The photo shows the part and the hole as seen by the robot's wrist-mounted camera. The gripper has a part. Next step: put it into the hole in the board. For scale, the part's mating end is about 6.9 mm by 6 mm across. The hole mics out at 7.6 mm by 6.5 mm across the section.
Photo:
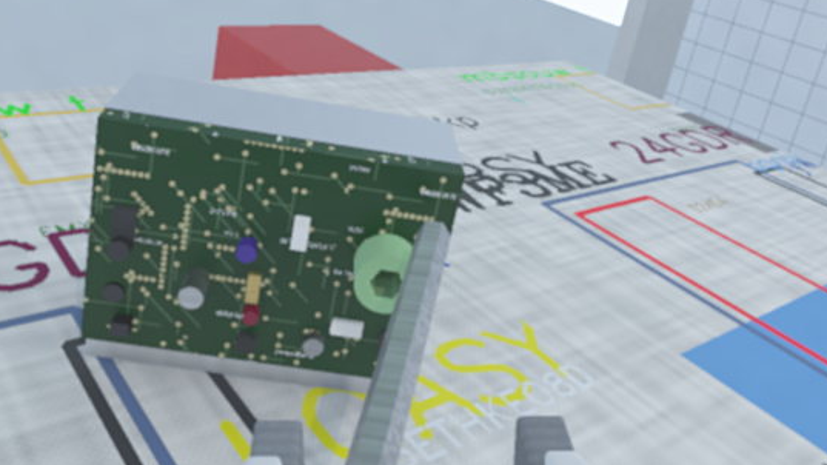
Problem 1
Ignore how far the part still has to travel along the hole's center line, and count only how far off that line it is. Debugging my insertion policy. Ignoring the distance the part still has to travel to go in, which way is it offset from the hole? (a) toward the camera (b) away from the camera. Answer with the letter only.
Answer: a
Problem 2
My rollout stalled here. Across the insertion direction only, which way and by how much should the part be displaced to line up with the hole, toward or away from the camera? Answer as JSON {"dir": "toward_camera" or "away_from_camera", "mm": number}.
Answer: {"dir": "away_from_camera", "mm": 11}
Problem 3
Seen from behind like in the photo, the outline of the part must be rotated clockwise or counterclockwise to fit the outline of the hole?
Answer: clockwise
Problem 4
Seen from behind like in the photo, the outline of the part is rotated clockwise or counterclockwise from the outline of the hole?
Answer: counterclockwise
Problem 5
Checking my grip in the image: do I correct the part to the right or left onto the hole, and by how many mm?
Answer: Left, 11 mm
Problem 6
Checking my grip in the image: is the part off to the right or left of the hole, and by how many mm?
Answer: Right, 11 mm
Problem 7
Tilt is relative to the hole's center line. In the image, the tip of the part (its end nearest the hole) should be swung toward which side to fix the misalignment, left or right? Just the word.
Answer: left
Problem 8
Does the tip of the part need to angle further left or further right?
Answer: Further left
